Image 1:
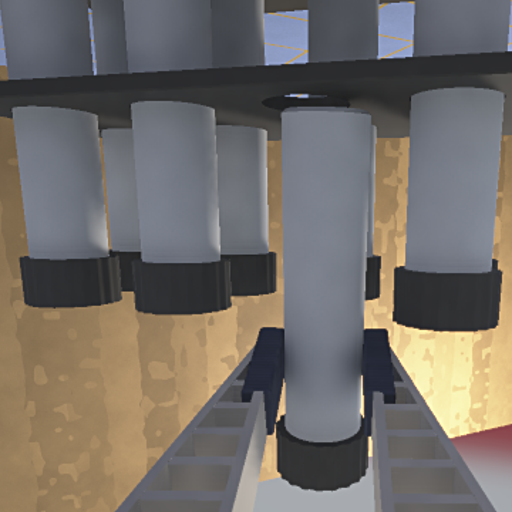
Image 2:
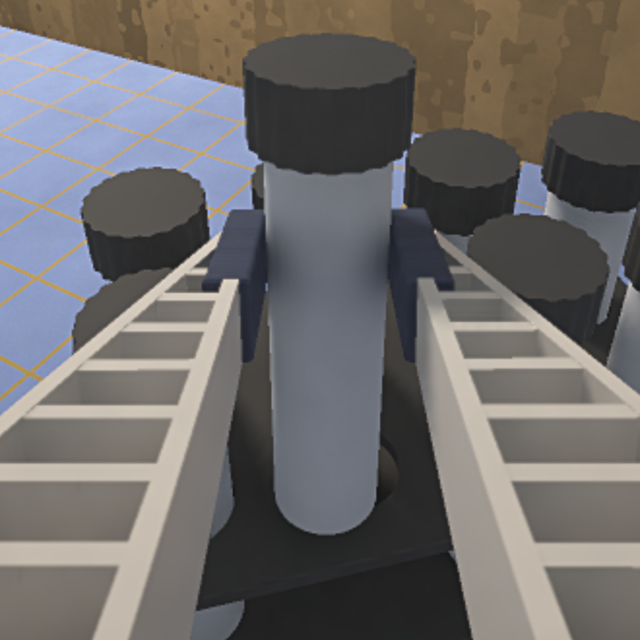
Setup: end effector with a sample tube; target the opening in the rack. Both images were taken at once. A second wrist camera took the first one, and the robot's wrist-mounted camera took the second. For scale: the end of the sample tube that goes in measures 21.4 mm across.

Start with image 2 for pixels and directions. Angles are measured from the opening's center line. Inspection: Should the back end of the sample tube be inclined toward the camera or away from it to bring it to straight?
The back end should be inclined 6° toward the camera.

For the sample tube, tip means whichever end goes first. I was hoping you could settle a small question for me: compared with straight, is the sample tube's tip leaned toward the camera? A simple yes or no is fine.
Yes

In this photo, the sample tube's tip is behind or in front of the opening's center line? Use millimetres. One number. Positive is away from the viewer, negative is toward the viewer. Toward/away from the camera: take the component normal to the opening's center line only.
-8.8

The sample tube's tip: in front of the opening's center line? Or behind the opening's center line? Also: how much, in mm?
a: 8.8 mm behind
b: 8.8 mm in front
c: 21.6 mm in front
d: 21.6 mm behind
b

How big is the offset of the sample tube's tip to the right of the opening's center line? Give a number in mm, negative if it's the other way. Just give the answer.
-5.2

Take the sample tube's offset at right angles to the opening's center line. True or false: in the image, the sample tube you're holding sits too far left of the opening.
True
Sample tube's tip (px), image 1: x=326, y=110
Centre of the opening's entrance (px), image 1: x=306, y=104
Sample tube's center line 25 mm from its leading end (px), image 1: x=325, y=218
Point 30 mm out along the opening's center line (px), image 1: x=306, y=226
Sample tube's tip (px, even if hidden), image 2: x=325, y=492
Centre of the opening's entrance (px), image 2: x=349, y=465
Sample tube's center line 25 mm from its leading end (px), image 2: x=326, y=403
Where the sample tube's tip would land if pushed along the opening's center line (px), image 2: x=325, y=500
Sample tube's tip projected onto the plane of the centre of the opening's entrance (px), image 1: x=326, y=97

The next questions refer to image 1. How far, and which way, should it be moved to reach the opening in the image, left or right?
4.9 mm left

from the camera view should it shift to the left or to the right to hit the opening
to the left
